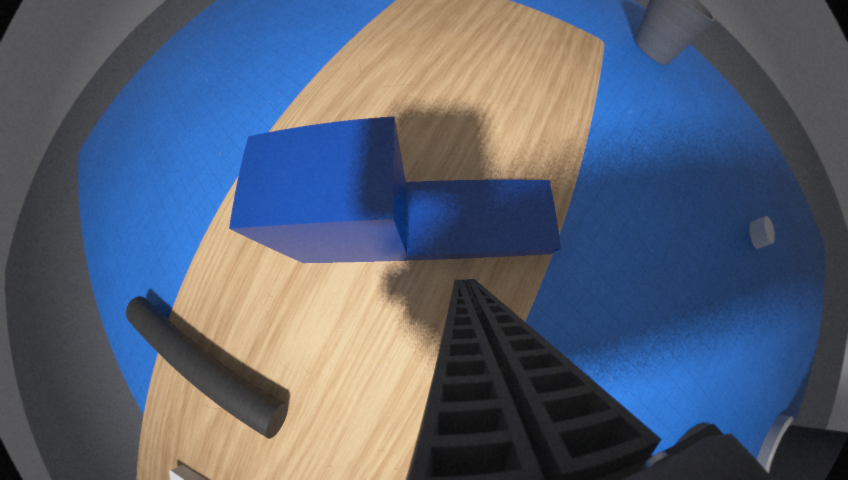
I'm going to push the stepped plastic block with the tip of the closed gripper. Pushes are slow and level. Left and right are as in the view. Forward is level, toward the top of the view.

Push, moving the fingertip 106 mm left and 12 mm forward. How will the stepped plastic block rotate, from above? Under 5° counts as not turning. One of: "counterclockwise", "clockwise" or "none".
none
